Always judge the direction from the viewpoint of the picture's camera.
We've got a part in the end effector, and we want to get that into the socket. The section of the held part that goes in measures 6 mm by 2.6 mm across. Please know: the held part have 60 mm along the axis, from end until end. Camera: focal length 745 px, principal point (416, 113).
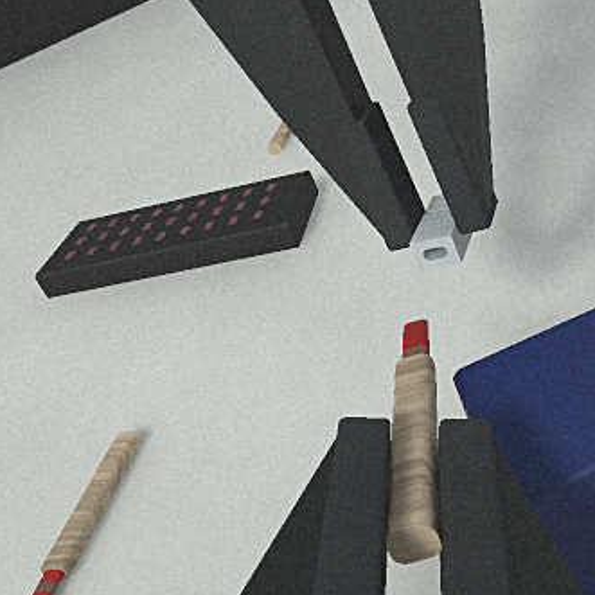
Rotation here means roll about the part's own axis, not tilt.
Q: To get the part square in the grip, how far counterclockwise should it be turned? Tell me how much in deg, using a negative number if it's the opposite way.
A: -20
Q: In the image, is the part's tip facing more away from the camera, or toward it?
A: Away
